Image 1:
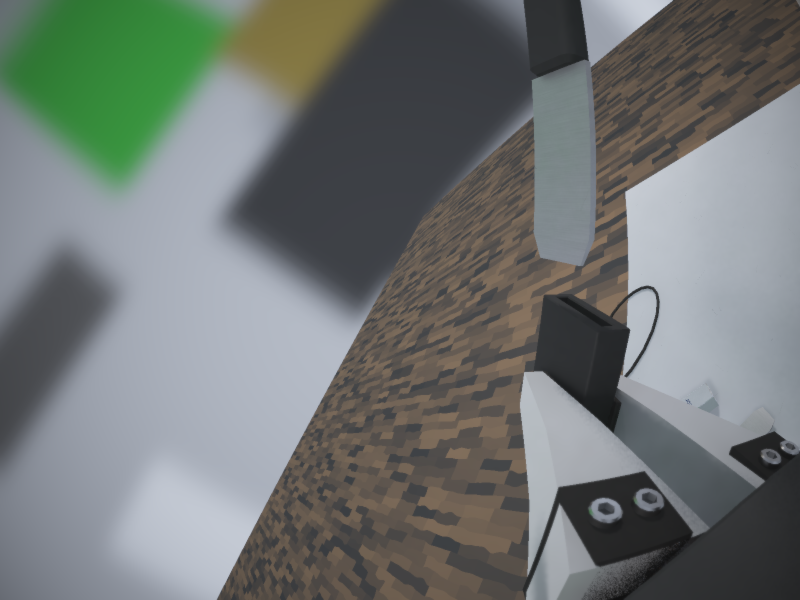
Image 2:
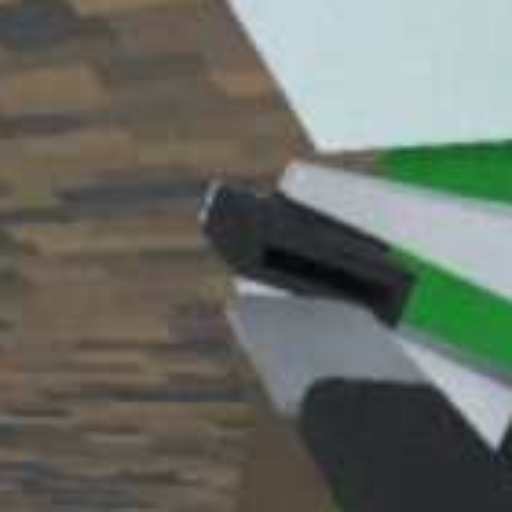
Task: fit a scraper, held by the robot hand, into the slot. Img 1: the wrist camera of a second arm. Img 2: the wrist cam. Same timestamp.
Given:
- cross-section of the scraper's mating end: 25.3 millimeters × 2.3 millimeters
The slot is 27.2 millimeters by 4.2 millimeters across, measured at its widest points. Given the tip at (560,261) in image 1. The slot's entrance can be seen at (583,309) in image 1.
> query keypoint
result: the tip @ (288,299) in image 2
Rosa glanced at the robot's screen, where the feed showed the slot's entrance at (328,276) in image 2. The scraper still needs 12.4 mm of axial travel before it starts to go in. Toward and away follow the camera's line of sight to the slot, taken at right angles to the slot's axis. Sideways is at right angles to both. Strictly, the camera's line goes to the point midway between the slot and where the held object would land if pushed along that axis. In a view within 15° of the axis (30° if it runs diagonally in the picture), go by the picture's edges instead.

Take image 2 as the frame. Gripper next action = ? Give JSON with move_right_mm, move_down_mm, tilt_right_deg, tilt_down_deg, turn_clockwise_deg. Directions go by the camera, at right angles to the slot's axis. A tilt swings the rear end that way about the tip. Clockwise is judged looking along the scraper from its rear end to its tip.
{"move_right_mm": 10.7, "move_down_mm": -1.0, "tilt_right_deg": 3, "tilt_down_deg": 1, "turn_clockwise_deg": 14}
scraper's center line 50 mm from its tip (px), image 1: (561,100)
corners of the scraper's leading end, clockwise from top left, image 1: (540,257), (542,257), (583,266), (580,266)
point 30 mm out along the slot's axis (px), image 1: (593,207)
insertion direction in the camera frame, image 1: [0.00, 0.96, 0.28]
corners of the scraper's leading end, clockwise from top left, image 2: (237,292), (339,299), (338,306), (237,298)
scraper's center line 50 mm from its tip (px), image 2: (353,389)
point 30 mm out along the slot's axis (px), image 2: (375,321)
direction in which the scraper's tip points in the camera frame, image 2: [0.04, -0.28, 0.96]
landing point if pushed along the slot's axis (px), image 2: (273,281)
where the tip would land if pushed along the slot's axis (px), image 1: (556,300)
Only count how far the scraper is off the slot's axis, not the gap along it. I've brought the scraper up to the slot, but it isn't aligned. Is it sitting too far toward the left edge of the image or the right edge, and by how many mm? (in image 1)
The left edge, 8.7 mm
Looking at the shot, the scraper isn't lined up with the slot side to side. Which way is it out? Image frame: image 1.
Left
